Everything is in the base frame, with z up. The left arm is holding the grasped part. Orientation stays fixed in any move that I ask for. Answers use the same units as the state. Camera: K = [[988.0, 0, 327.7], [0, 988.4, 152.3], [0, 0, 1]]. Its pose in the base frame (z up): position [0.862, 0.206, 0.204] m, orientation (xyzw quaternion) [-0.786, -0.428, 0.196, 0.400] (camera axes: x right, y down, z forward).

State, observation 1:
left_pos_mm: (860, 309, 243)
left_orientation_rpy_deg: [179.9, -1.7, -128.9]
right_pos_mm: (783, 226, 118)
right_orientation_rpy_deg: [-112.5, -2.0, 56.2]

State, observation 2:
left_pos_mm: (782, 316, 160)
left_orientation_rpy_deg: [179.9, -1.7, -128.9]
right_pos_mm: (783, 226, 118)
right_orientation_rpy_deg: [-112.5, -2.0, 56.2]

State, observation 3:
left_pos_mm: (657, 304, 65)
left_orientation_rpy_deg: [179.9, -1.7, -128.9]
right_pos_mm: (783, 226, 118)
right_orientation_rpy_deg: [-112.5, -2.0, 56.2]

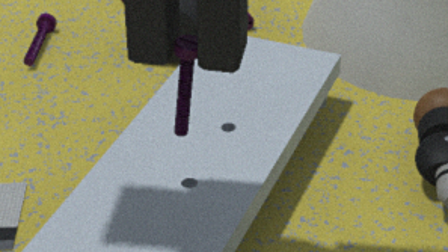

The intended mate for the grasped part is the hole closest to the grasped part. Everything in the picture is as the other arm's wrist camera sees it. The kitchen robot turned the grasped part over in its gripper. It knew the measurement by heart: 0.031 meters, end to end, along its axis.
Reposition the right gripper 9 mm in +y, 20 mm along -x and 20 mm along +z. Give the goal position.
(763, 235, 138)
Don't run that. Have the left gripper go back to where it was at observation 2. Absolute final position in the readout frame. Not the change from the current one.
(782, 316, 160)
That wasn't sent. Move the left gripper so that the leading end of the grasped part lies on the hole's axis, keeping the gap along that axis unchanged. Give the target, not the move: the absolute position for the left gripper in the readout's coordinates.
(656, 306, 65)
